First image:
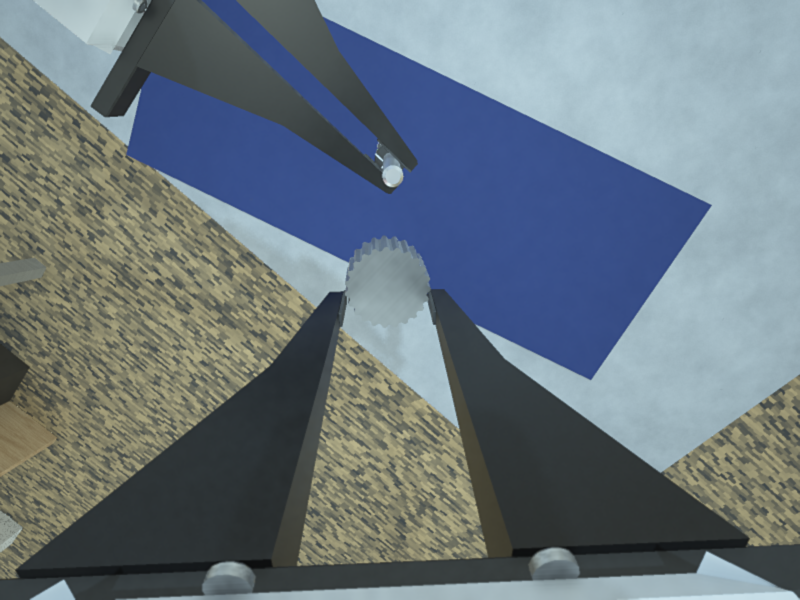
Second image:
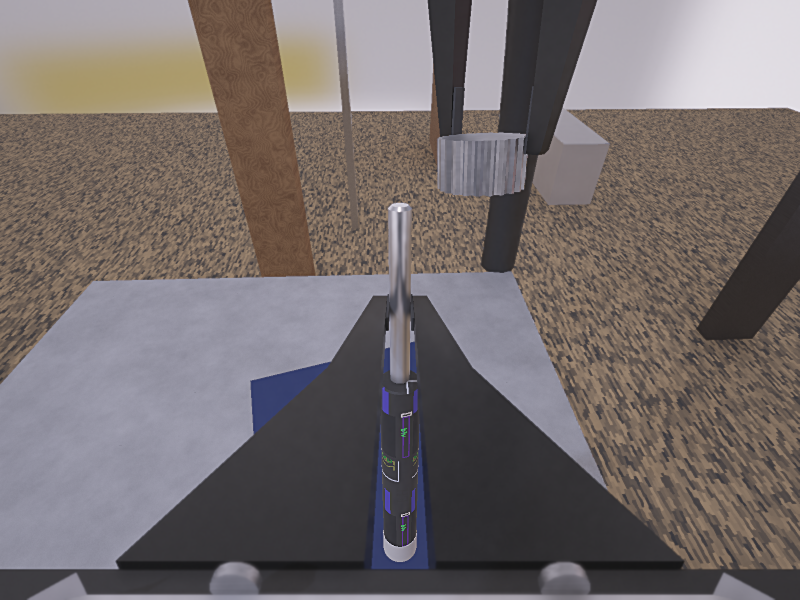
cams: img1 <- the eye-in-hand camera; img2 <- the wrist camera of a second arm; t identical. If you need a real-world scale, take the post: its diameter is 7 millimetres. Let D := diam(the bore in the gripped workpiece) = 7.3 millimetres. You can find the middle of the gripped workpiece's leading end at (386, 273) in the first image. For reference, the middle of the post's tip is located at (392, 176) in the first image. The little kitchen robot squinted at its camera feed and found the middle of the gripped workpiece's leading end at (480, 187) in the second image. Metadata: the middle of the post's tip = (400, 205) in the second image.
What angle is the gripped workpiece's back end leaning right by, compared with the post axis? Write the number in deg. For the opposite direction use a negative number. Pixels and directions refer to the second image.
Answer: -3
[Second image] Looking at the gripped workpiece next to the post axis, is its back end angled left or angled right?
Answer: Left
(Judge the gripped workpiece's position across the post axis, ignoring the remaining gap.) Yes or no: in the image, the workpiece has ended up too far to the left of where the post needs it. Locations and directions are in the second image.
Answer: No
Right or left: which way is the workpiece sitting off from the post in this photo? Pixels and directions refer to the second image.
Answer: right
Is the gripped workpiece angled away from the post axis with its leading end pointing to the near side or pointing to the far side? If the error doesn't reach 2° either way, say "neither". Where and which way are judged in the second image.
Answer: neither
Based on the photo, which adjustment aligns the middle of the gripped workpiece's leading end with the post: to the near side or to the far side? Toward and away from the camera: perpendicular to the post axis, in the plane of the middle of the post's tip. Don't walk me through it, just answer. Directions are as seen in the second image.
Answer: Near side
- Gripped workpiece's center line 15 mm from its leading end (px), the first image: (387, 288)
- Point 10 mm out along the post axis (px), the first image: (393, 180)
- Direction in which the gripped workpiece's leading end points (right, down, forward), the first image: [-0.07, -0.38, 0.92]
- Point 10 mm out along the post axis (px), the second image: (399, 169)
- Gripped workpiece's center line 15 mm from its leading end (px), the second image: (482, 139)
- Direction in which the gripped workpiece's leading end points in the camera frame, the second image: [0.04, 0.89, 0.45]
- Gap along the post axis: 1 mm
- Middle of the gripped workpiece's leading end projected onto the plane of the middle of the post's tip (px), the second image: (480, 189)
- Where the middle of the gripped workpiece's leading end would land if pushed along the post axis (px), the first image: (386, 273)
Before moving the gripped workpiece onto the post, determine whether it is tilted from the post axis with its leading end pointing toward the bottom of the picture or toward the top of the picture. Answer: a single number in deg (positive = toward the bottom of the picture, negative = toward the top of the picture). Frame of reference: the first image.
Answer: 1
